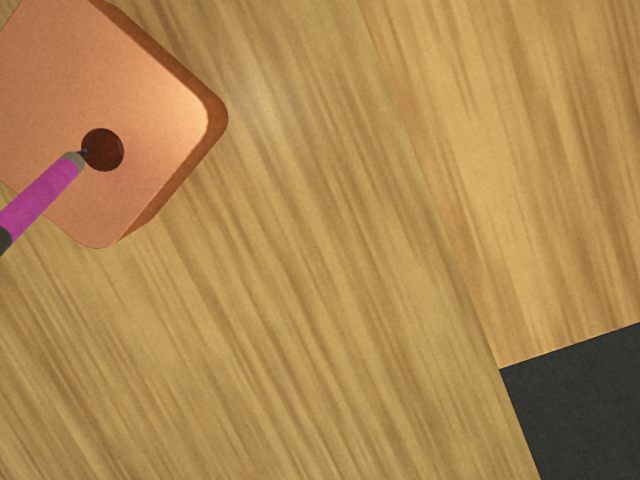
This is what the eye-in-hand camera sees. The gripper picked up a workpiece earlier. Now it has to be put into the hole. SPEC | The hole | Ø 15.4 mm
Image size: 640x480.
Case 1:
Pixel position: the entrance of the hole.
(102, 150)

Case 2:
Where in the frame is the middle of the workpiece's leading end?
(85, 150)

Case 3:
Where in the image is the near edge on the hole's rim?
(123, 146)

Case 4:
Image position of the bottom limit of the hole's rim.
(108, 171)

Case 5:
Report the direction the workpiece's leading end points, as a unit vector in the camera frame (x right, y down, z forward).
[0.00, -0.51, 0.86]

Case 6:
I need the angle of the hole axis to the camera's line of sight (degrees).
22.9°

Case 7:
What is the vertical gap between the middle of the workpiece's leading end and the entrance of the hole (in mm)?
3.2 mm

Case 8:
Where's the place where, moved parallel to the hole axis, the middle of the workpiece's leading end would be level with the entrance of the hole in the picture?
(89, 149)

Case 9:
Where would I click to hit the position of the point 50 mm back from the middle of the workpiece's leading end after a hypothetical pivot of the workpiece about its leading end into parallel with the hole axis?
(0, 164)

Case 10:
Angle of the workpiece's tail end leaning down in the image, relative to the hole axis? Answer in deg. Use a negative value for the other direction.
16.9

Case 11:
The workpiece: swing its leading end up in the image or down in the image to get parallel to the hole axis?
Down

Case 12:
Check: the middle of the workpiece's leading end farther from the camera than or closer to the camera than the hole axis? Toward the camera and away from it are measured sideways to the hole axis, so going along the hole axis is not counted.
Farther
